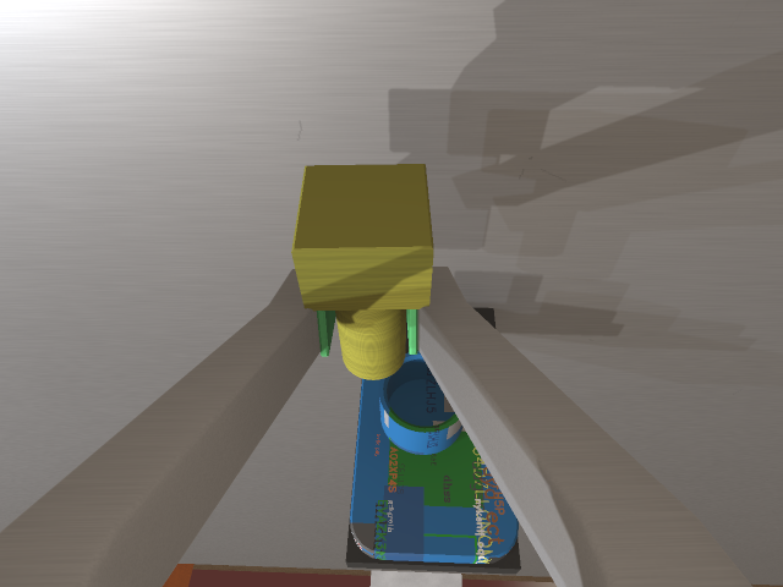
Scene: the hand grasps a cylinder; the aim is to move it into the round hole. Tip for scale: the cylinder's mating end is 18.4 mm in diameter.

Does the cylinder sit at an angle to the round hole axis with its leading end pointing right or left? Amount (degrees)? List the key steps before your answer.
Leading end at [374, 355]
50 mm back along its center line: [365, 228]
If it were straight, that would be at [365, 232]
The difference has a component of 0.1 px right
At about 4.65 px/mm, that's 0.1 / 4.65 = 0.0 mm
Its rear end leans asin(0.0 / 50) = 0° that way
=> 0°
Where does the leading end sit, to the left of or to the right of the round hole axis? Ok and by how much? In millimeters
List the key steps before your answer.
Leading end at [374, 355], round hole at [424, 389]
Gap along the axis ≈ 11.8 mm
Pushed straight in, it lands at [375, 375]
Its miss has a component of 49.0 px left
Scale that way ≈ 3.23 px/mm
Offset = 49.0 / 3.23 = 15.2 mm
=> left, 15.2 mm
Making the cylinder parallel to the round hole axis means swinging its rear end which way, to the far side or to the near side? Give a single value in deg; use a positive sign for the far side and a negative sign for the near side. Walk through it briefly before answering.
If it were straight, the cylinder would be seen about 32° from end-on
It's seen about 33° from end-on
Its rear end leans 33 - 32 = 1° to the far side, so its leading end points to the near side
=> -1
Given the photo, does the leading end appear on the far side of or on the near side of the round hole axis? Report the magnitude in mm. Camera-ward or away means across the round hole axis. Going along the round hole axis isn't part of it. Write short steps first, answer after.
Leading end at [374, 355], round hole at [424, 389]
Gap along the axis ≈ 11.8 mm
Pushed straight in, it lands at [375, 375]
Its miss has a component of 13.5 px to the far side
Scale that way ≈ 2.87 px/mm
Offset = 13.5 / 2.87 = 4.7 mm
=> far side, 4.7 mm
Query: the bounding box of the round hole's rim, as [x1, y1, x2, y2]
[386, 357, 462, 424]
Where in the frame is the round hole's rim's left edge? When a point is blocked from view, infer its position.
[386, 388]
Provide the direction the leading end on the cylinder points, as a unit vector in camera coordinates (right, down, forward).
[0.00, 0.63, 0.78]
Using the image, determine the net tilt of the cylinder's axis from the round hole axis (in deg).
1°
